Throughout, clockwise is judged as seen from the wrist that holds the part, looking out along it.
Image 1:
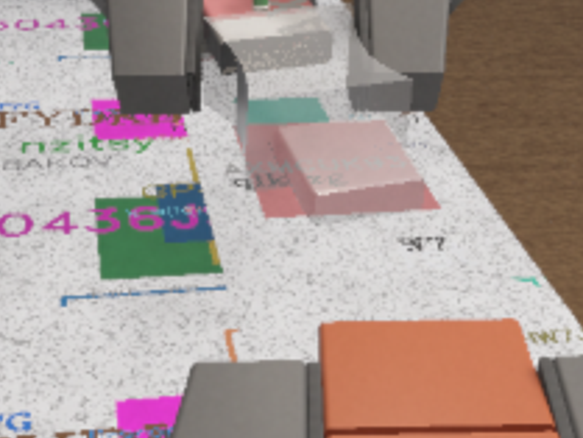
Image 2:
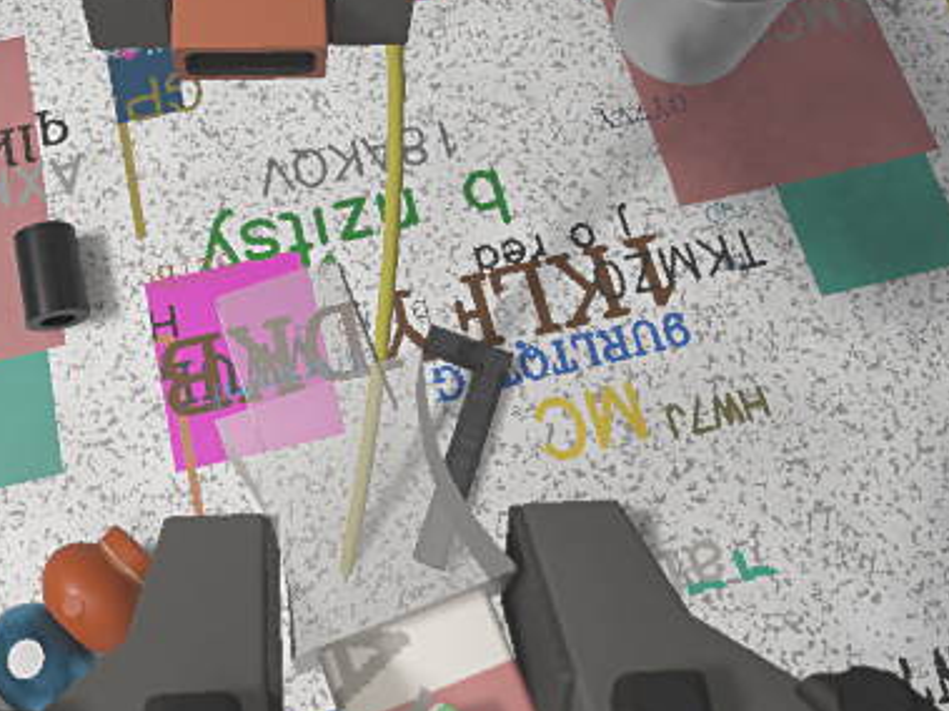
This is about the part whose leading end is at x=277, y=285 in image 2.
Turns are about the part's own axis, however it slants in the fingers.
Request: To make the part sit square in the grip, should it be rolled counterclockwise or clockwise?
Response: clockwise

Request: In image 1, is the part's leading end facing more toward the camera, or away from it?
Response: toward

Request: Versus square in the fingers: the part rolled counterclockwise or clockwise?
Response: counterclockwise
